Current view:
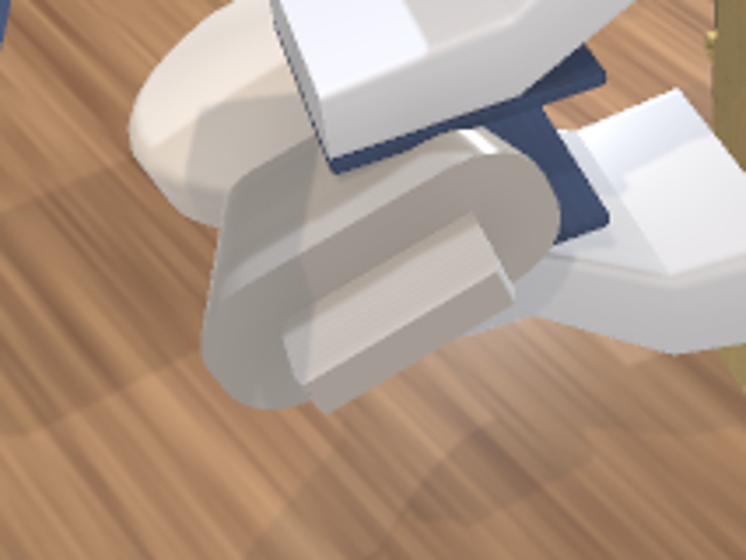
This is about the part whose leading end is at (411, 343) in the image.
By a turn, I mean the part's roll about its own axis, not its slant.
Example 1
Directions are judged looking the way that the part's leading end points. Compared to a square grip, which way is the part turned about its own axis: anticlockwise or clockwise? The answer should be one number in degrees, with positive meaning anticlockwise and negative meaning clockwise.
-16
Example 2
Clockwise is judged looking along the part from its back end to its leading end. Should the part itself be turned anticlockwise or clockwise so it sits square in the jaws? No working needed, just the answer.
Anticlockwise
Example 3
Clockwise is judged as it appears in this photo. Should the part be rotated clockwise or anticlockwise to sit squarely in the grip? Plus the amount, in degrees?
16 degrees clockwise
